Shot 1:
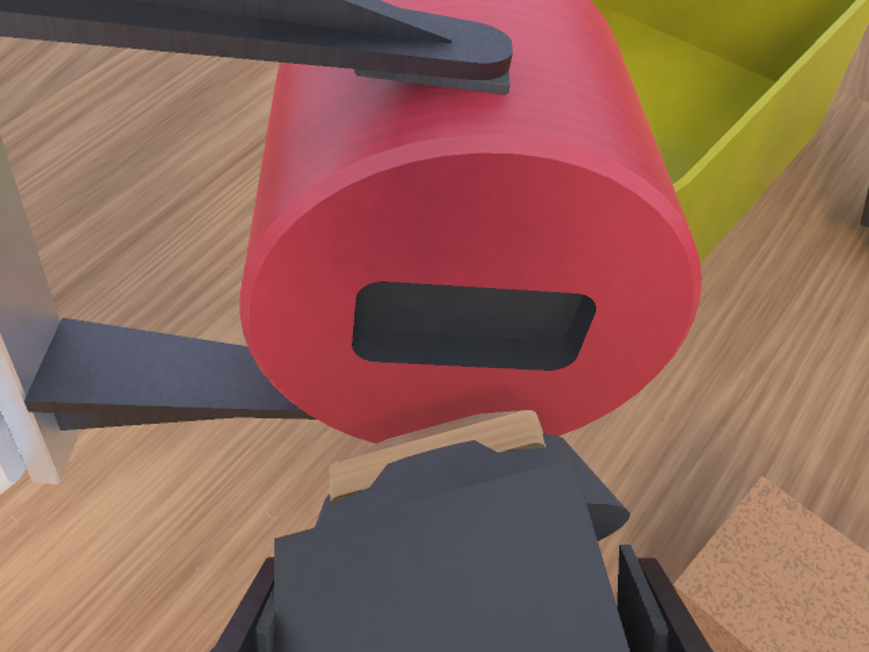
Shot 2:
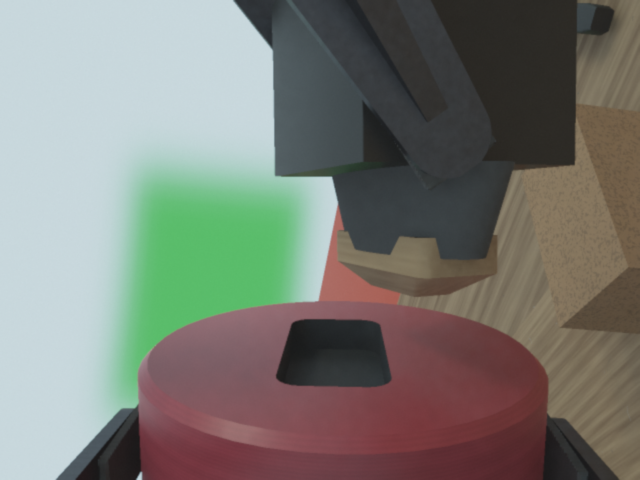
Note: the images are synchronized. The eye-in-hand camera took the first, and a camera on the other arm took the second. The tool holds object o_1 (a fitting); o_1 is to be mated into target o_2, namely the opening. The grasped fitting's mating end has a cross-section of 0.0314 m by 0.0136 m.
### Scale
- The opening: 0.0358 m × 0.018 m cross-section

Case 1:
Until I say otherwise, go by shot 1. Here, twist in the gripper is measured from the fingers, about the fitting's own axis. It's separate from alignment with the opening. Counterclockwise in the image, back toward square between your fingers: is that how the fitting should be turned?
No
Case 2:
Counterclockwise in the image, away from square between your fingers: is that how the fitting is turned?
Yes
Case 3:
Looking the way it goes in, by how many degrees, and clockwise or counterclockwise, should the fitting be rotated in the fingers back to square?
It should be rotated 14.6° clockwise back to square.
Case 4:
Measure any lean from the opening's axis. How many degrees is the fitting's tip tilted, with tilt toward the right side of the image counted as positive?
-5.1°
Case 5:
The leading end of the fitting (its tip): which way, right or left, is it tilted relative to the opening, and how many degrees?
Left, 5.1°
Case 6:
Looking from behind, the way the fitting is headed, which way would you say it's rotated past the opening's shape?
Counterclockwise.
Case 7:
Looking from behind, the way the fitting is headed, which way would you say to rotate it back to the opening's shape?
Clockwise.
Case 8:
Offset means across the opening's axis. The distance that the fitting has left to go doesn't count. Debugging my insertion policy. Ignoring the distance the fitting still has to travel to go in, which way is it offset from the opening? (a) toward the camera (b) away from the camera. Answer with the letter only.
b
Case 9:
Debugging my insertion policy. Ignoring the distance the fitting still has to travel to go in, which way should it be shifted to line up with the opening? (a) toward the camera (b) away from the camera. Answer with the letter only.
a
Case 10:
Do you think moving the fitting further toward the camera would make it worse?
No
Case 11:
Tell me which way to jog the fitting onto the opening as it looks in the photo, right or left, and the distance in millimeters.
Right, 6.5 millimeters
